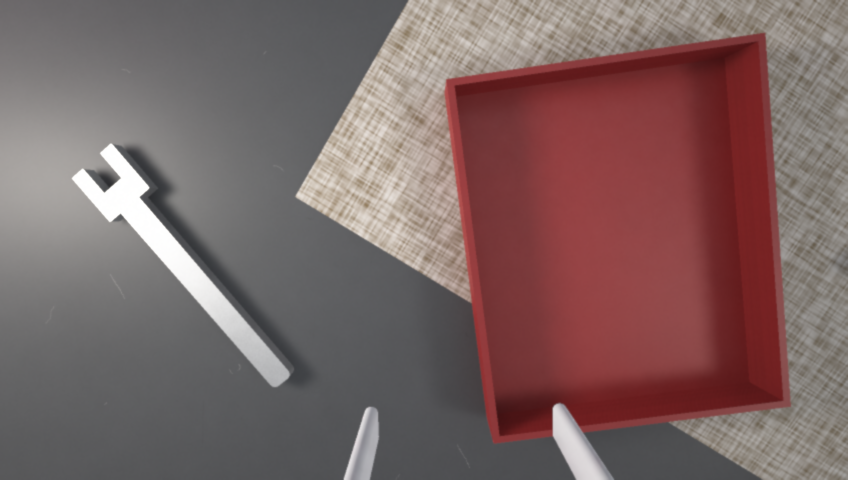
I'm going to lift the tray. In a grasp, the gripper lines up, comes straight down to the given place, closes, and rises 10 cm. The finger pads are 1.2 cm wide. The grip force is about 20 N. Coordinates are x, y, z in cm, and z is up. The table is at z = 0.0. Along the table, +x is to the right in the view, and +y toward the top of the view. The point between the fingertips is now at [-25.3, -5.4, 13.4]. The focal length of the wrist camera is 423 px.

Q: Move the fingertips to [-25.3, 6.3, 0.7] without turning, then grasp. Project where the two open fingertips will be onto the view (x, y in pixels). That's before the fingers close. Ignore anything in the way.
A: [401, 130] and [495, 128]

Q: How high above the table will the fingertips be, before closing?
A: 0.7 cm

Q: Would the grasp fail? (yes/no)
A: no

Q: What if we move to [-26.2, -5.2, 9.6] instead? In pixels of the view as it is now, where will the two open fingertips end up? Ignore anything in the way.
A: [367, 373] and [504, 370]

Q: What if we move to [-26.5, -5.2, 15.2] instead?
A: [327, 450] and [527, 447]

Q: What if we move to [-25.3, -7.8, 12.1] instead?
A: [383, 470] and [540, 467]

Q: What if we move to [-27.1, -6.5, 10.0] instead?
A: [344, 408] and [483, 405]

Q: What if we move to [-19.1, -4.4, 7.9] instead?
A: [529, 340] and [656, 338]

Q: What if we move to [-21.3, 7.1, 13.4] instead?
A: [507, 29] and [698, 23]
